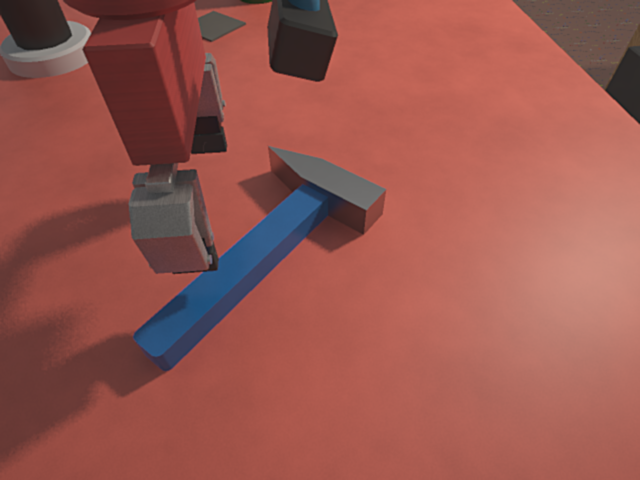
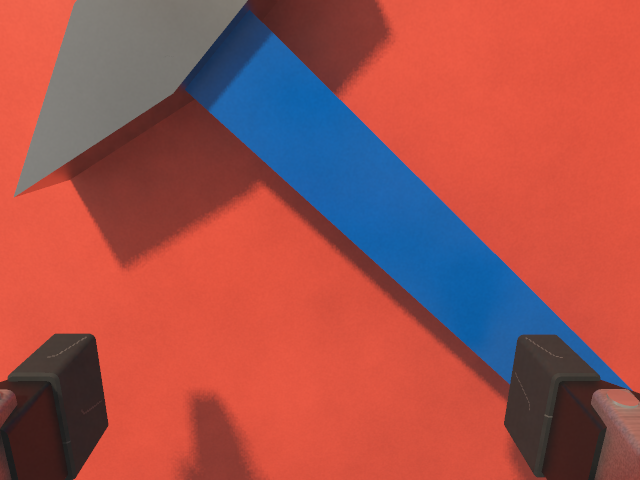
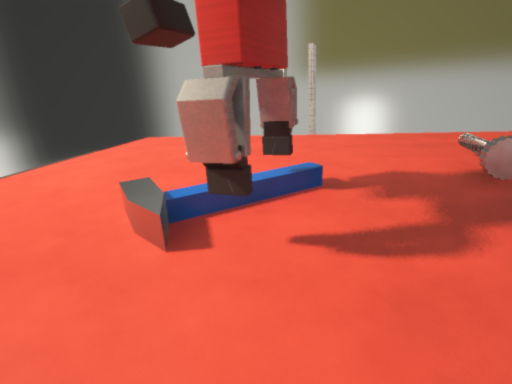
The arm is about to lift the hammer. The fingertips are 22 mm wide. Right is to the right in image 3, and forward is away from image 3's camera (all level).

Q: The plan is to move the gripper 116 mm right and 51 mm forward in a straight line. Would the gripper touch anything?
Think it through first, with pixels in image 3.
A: Path of the gripper's tip: (258, 169) to (391, 146)
Height above the table: 36 mm to 36 mm
Nothing is in the way.
Answer: No
